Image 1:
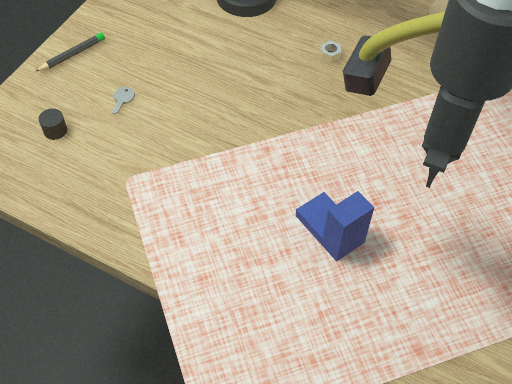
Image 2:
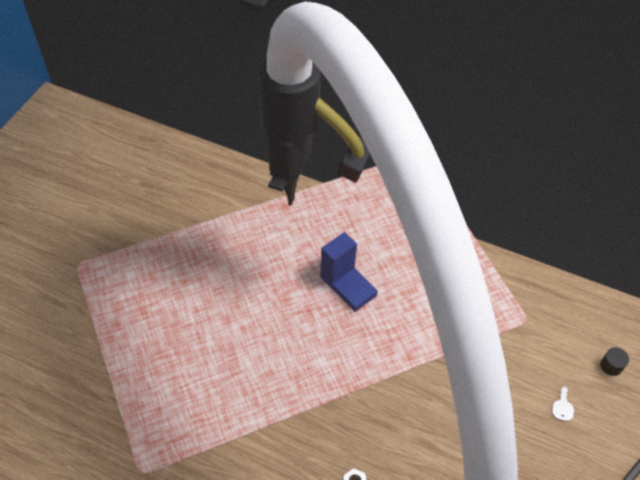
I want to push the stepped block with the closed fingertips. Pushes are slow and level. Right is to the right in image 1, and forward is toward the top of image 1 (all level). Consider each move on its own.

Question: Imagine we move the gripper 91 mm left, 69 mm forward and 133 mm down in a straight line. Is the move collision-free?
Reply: No

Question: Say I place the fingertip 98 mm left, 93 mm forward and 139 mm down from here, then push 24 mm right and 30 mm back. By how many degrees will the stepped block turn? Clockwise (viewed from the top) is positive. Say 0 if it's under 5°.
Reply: 7

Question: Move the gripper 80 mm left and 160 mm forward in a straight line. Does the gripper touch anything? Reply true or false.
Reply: false

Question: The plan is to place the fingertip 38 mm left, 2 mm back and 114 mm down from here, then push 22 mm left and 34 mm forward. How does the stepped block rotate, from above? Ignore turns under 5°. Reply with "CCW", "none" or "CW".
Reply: CCW

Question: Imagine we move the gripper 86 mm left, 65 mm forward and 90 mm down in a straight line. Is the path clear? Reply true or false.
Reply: true

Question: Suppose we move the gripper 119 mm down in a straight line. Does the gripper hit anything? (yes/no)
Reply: no

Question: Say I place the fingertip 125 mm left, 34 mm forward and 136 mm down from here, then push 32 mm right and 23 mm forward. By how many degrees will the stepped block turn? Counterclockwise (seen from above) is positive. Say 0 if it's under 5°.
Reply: -26

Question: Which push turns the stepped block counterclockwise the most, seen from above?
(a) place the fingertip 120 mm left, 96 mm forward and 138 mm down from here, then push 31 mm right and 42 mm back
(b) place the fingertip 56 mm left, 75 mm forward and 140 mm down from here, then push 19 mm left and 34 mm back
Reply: (b)
